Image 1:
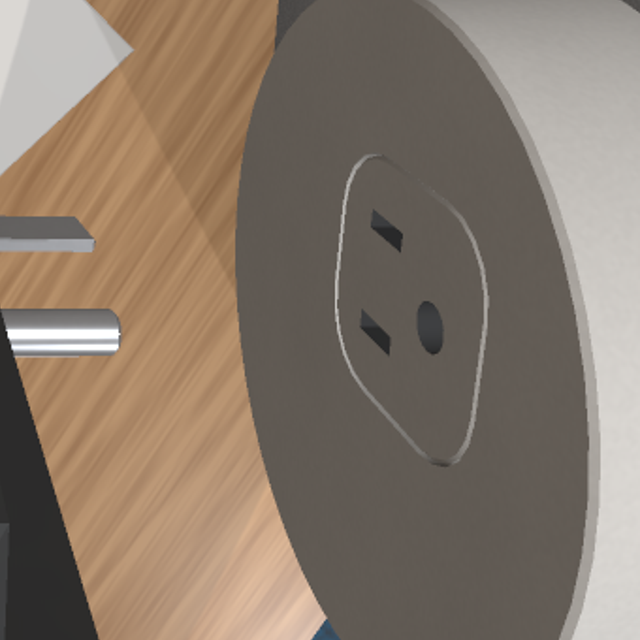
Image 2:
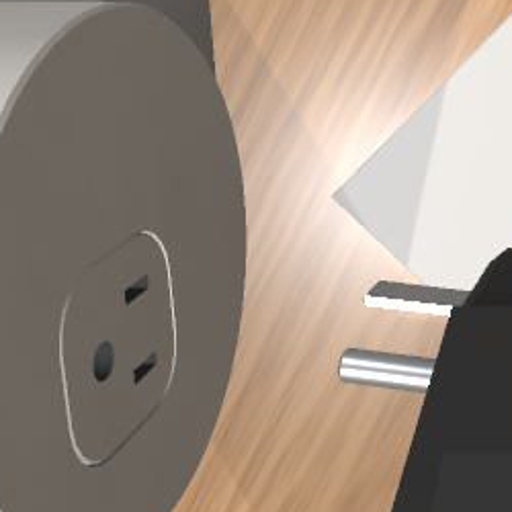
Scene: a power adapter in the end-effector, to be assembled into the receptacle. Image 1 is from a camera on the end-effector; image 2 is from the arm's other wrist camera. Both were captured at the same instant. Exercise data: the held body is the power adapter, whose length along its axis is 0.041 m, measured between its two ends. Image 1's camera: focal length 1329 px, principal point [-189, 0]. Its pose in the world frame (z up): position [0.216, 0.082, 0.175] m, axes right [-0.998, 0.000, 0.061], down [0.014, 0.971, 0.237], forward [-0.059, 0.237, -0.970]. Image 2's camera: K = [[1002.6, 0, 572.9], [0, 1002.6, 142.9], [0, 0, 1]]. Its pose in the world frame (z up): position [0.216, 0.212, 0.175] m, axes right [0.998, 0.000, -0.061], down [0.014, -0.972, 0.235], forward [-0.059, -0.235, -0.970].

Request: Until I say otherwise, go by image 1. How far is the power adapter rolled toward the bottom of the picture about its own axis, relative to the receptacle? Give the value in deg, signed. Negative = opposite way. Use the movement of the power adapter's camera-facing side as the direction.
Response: 0
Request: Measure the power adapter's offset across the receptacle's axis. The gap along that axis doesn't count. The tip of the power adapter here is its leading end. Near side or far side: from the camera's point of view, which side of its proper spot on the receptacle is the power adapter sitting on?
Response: Far side
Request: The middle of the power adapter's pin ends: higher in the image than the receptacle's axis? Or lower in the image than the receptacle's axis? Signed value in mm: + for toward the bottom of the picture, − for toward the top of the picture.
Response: -0.5
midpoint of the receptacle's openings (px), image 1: [402, 302]
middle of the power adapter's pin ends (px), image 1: [95, 306]
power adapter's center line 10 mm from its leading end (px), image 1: [8, 306]
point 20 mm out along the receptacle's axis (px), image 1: [225, 307]
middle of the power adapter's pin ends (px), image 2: [357, 346]
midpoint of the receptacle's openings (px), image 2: [124, 343]
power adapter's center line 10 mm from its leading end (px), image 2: [424, 355]
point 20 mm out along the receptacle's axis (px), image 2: [258, 346]
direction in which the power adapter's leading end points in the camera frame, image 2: [-0.99, -0.10, 0.12]
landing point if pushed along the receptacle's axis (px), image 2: [127, 340]
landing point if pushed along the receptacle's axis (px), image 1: [398, 298]
